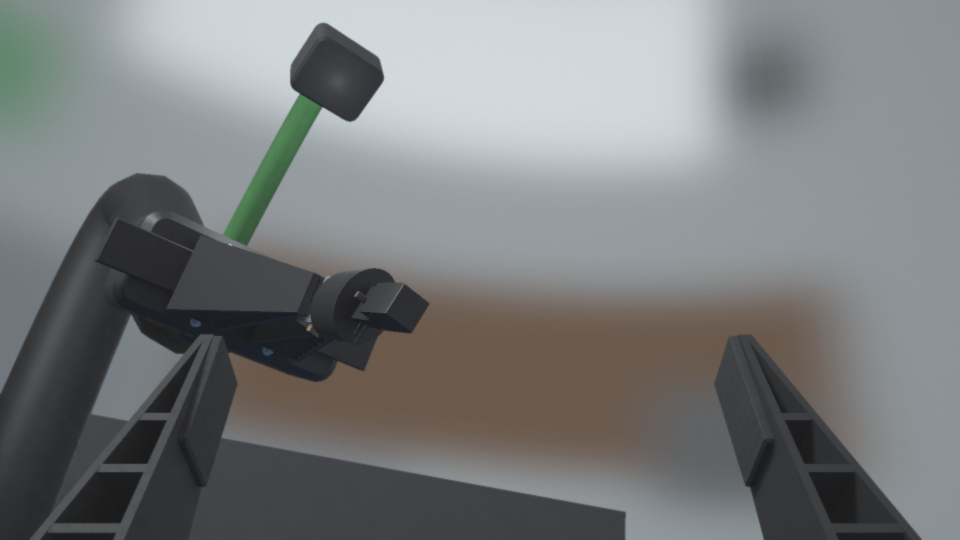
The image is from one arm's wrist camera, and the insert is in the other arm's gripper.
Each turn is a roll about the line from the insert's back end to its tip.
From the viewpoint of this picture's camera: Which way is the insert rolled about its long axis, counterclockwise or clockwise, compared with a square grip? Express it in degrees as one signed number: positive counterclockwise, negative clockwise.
-11
